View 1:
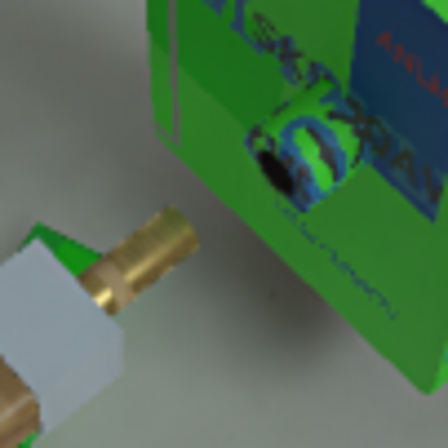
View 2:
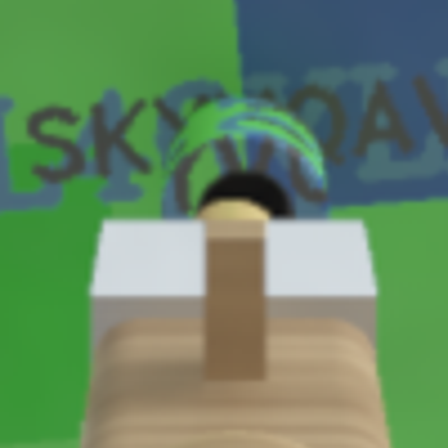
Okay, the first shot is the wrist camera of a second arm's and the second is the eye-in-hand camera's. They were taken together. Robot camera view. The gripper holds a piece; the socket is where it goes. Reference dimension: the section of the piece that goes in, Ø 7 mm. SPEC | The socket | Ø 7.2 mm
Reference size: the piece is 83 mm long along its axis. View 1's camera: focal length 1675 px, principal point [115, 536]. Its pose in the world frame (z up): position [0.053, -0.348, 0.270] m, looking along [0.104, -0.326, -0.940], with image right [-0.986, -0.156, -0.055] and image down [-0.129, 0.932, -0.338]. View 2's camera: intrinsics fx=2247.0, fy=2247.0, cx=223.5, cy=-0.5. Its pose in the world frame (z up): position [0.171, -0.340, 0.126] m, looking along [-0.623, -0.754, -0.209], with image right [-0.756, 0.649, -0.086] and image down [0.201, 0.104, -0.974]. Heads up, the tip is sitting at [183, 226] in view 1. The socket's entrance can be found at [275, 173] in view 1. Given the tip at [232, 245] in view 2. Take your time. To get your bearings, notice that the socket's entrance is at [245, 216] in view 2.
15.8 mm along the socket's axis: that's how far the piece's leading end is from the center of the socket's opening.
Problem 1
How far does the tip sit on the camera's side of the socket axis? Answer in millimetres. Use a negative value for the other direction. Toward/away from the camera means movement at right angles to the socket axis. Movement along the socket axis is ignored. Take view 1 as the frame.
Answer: 2.3
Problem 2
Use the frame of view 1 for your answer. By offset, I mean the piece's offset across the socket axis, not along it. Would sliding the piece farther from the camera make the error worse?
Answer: No
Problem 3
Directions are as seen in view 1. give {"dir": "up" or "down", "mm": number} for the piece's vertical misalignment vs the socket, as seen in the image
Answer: {"dir": "up", "mm": 2.0}
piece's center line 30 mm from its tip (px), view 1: [8, 364]
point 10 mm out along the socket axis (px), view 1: [220, 216]
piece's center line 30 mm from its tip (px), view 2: [233, 404]
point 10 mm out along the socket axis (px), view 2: [246, 256]
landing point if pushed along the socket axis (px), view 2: [231, 182]
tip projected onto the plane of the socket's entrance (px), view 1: [272, 157]
